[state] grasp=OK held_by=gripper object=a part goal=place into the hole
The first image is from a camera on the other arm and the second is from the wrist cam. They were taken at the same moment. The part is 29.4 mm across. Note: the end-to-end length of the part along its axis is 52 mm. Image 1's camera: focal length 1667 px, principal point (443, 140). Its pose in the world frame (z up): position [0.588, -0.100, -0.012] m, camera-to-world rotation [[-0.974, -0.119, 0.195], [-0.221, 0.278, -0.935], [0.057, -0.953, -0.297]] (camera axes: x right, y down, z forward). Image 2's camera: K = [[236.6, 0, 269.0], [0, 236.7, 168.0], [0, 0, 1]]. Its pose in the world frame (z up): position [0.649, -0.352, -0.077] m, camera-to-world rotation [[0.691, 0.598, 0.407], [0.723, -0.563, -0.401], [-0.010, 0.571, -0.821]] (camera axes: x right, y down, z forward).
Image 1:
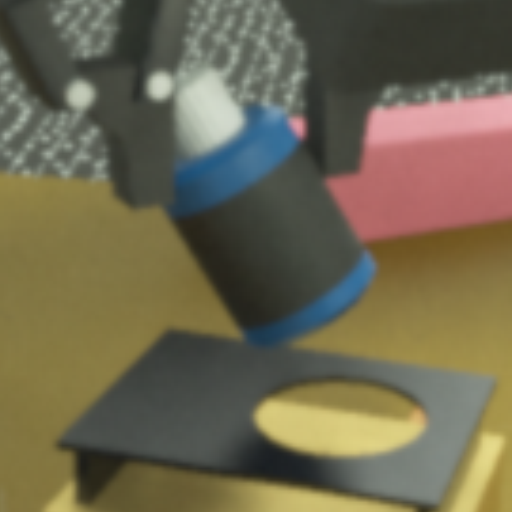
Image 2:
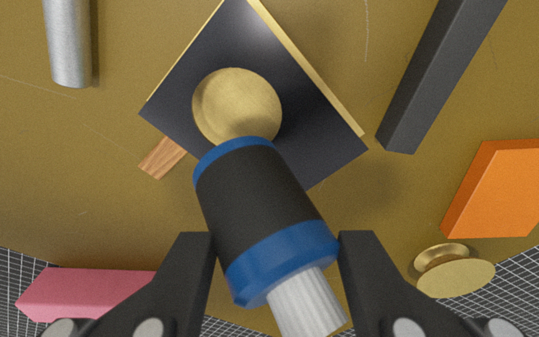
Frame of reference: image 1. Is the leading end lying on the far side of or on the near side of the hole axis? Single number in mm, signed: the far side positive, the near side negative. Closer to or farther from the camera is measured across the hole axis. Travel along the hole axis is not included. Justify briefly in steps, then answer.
Image 1: leading end at (314, 309), hole at (341, 413)
Image 2: leading end at (235, 165), hole at (236, 115)
Let g be the gap along the axis, d the offset away from image 1's camera, and s the offset to the right in image 1
s ≈ -6.0 mm
In image 1 it looks 20.0 mm out along the axis: 0.89 g + 0.45 d = 20.0
In image 2 it looks 15.9 mm out along the axis: 0.4 g + 0.9 d - 0.16 s = 15.9
Solving: g = 18.2 mm, d = 8.5 mm
Final answer: 8.5
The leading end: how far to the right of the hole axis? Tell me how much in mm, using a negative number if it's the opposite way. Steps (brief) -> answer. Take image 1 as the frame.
Leading end at (314, 309), hole at (341, 413)
Gap along the axis ≈ 18.2 mm
Pushed straight in, it lands at (311, 393)
Its miss has a component of 30.6 px left
Scale that way ≈ 5.07 px/mm
Offset = 30.6 / 5.07 = 6.0 mm
Final answer: -6.0
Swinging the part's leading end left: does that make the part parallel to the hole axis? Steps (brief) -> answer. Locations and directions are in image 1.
Leading end at (314, 309)
50 mm back along its center line: (183, 94)
If it were straight, that would be at (323, 63)
The difference has a component of 139.5 px left
At about 5.34 px/mm, that's 139.5 / 5.34 = 26.1 mm
Its tail end leans asin(26.1 / 50) = 31° that way, so its leading end points right
Final answer: yes
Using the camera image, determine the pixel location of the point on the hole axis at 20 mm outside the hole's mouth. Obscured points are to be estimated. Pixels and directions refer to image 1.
(345, 319)
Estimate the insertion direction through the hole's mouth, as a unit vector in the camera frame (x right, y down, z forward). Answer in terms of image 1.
[-0.06, 0.95, 0.30]
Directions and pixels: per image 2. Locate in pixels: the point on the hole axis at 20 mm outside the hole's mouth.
(228, 141)
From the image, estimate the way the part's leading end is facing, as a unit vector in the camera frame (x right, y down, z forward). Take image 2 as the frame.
[-0.43, -0.72, 0.54]
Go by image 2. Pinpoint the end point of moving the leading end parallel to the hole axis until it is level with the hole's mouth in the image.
(241, 140)
